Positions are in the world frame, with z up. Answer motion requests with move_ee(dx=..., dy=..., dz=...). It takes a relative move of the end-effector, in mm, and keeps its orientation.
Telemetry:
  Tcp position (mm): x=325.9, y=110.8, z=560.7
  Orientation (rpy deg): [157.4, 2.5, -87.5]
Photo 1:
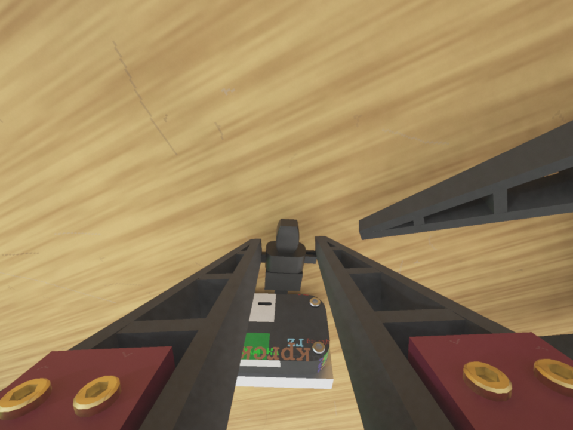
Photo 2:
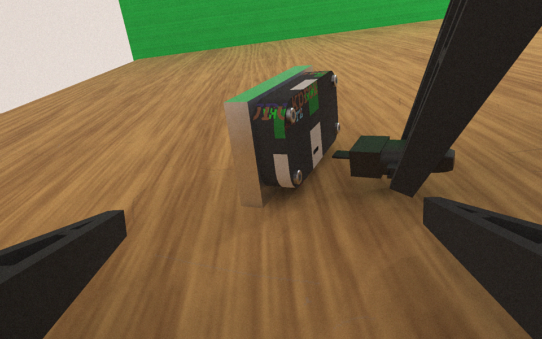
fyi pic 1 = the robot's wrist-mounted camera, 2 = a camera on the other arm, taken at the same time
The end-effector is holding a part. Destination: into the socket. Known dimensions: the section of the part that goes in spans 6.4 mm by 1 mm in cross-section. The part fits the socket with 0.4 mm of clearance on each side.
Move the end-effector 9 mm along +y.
move_ee(dx=0.0, dy=9.0, dz=0.0)
